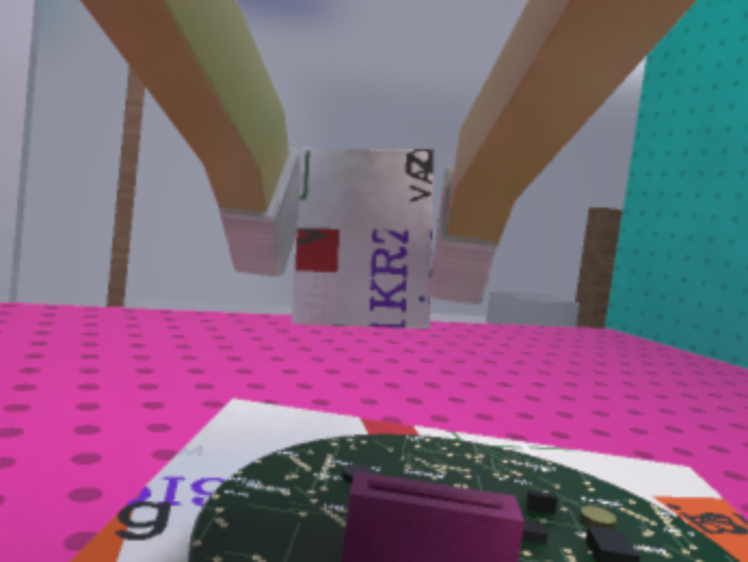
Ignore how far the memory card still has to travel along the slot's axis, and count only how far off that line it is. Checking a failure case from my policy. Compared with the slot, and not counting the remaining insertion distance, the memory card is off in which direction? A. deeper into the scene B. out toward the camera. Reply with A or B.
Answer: B
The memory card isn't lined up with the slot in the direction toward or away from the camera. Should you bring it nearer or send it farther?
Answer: Farther
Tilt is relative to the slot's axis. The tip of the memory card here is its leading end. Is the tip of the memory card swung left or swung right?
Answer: It's swung right.
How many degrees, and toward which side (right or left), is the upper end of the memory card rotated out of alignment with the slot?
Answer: 6° to the left
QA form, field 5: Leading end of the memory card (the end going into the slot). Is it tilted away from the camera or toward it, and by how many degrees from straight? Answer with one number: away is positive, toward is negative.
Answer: -13°
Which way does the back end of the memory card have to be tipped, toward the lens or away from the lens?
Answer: Toward the lens
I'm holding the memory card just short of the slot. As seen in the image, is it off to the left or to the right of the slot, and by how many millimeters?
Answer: To the left, 17.3 mm
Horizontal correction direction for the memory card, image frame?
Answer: right
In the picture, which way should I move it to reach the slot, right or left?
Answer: right
